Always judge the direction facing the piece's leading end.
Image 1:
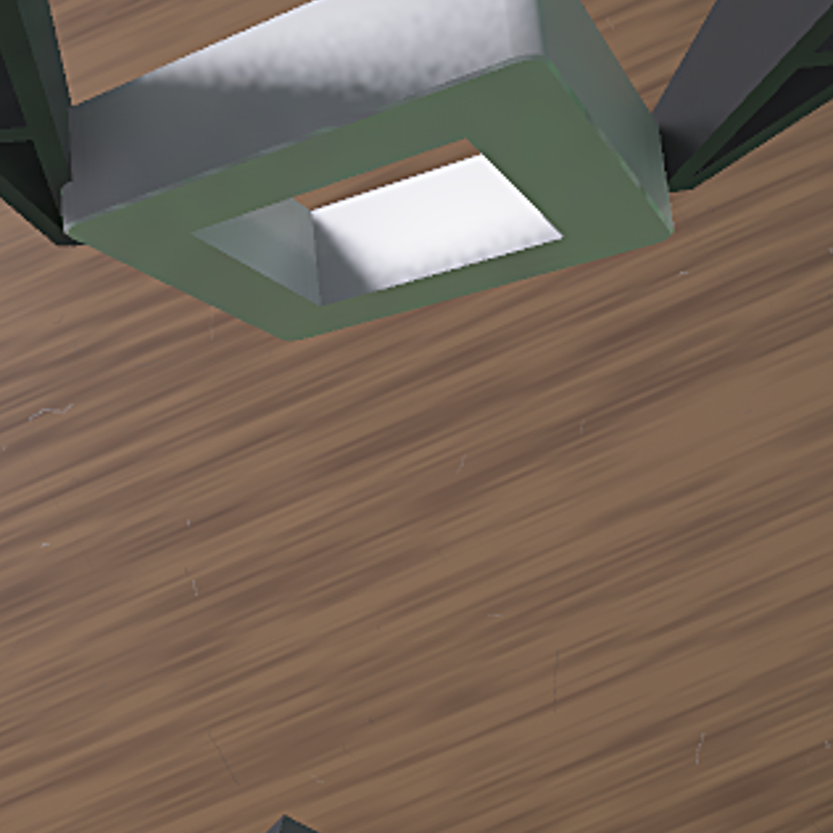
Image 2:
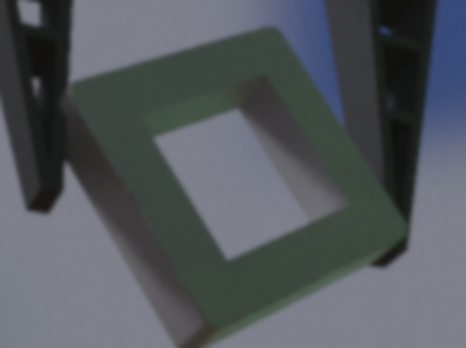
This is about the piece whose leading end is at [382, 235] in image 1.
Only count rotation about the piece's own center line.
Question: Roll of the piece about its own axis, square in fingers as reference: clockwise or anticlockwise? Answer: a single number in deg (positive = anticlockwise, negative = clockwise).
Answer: 31.1
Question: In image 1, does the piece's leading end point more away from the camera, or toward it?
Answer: toward
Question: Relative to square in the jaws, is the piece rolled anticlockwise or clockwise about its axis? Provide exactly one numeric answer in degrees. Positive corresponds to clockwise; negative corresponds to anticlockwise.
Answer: -31.1
